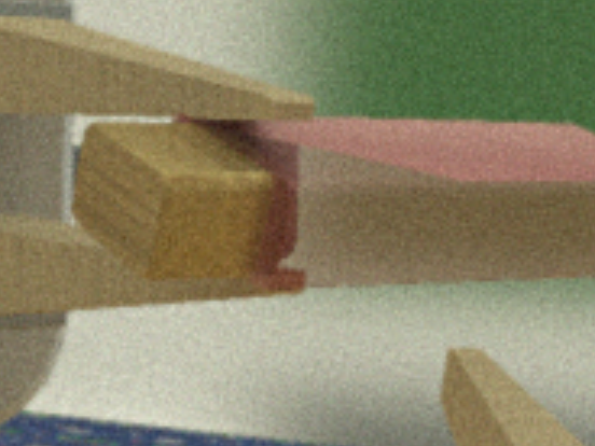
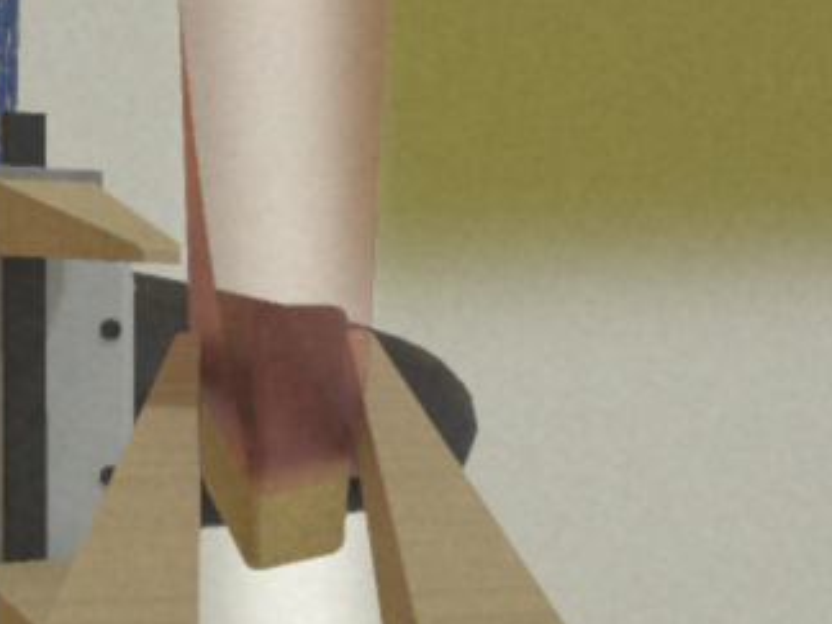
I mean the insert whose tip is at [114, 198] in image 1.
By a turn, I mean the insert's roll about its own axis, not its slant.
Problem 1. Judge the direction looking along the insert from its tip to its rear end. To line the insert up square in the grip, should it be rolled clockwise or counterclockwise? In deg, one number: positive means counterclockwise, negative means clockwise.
16.9
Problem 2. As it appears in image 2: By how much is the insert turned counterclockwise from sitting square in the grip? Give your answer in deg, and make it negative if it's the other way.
16.9
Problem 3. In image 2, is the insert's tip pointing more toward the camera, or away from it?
Away
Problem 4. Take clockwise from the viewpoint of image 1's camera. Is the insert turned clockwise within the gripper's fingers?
Yes
